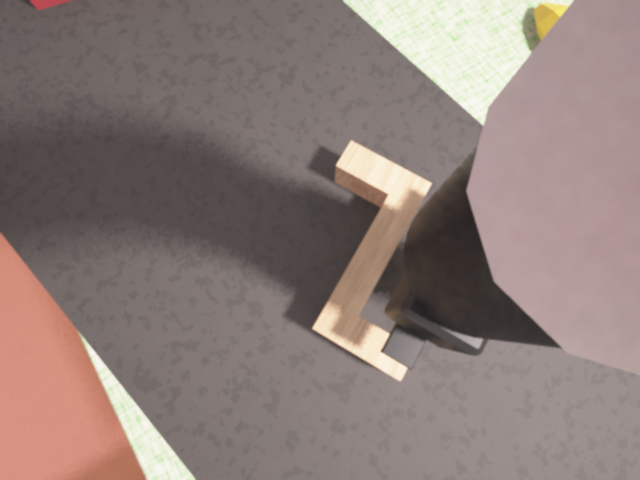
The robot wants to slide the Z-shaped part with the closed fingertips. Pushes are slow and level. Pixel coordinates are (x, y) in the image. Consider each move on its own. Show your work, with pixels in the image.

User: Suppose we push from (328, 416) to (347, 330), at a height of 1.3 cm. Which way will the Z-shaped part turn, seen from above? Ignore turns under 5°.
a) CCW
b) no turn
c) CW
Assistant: Center of mass: (371, 257)
Looking along the push, its line passes 0.4 cm left of the center of mass.
That leaves almost no lever to turn it.
Answer: b

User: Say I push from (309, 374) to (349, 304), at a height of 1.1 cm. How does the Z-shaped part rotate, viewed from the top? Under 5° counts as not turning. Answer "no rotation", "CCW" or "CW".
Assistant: Center of mass: (371, 257)
Looking along the push, its line passes 0.2 cm right of the center of mass.
That leaves almost no lever to turn it.
Answer: no rotation

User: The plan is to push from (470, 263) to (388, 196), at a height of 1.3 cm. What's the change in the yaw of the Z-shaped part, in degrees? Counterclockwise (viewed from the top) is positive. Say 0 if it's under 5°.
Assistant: Center of mass: (371, 257)
Looking along the push, its line passes 3.8 cm right of the center of mass.
Pushing on the right turns it counterclockwise.
Answer: 19

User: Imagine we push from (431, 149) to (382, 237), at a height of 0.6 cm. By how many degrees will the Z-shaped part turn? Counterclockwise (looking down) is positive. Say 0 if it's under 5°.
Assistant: Center of mass: (371, 257)
The line of the push goes through the center of mass.
That leaves almost no lever to turn it.
Answer: 0

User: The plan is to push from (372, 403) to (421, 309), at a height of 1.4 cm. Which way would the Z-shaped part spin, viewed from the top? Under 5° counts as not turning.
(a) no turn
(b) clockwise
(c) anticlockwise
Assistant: Center of mass: (371, 257)
Looking along the push, its line passes 4.2 cm right of the center of mass.
Pushing on the right turns it counterclockwise.
Answer: c

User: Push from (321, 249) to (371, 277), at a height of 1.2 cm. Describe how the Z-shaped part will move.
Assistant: Center of mass: (371, 257)
Looking along the push, its line passes 1.1 cm right of the center of mass.
Pushing on the right turns it counterclockwise.
Answer: It slides, and turns counterclockwise by about 10° (seen from above).

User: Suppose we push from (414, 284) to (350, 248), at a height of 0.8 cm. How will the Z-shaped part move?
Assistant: Center of mass: (371, 257)
The line of the push goes through the center of mass.
That leaves almost no lever to turn it.
Answer: It slides along with almost no turn.

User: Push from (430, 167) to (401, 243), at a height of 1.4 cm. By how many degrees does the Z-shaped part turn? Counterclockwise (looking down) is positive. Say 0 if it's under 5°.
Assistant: Center of mass: (371, 257)
Looking along the push, its line passes 1.5 cm left of the center of mass.
Pushing on the left turns it clockwise.
Answer: -8
